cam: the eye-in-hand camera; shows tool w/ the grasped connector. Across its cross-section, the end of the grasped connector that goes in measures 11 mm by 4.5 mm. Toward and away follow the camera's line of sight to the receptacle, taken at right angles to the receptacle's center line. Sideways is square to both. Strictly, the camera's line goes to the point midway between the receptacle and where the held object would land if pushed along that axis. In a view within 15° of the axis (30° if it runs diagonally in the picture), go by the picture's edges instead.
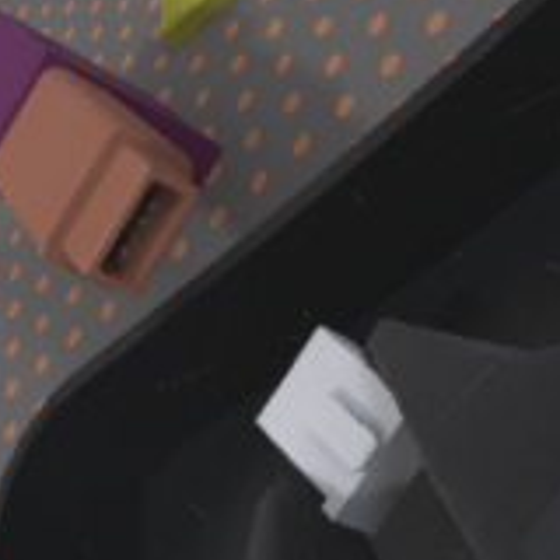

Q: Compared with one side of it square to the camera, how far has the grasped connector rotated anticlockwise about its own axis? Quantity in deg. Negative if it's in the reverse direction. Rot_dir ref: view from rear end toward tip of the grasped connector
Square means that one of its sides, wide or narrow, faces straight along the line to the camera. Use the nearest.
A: +14
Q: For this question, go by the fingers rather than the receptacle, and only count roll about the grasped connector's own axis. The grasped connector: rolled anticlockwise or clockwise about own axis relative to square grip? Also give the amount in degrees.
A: clockwise, 1 degree
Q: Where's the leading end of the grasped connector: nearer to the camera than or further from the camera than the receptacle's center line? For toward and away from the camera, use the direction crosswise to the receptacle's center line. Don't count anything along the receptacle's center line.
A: further
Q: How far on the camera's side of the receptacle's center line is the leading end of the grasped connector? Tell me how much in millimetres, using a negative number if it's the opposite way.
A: -7.9
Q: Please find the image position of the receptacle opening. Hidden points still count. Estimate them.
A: [143, 234]
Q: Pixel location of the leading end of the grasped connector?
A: [303, 381]
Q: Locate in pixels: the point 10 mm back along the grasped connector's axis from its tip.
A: [354, 430]
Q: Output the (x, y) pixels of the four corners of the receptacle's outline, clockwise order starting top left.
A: [152, 178], [190, 198], [134, 287], [96, 269]
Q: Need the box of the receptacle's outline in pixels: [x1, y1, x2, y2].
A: [96, 178, 190, 287]
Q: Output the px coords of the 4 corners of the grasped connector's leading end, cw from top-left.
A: [318, 324], [351, 341], [288, 436], [254, 421]
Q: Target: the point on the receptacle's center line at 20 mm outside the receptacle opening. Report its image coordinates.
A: [218, 309]
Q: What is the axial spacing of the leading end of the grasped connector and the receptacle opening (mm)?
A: 27.1 mm
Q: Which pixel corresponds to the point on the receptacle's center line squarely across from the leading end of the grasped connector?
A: [250, 341]
